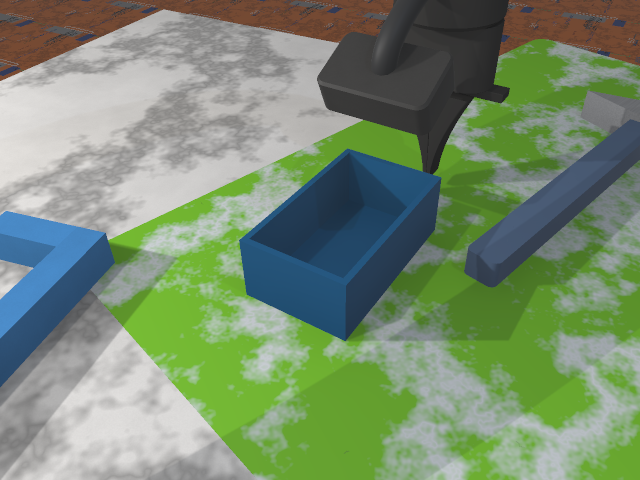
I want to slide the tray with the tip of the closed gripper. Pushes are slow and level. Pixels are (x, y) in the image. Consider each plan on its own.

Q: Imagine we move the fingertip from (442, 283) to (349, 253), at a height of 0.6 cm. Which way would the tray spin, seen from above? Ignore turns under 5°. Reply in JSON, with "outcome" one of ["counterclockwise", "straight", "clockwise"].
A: {"outcome": "straight"}

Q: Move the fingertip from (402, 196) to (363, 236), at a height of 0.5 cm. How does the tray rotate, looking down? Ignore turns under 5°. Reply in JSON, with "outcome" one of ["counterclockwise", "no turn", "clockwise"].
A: {"outcome": "no turn"}

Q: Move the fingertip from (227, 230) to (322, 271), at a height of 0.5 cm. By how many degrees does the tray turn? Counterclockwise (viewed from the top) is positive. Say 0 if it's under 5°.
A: 19

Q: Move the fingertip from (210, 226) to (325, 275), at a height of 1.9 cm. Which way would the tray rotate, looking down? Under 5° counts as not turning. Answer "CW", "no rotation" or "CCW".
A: CCW
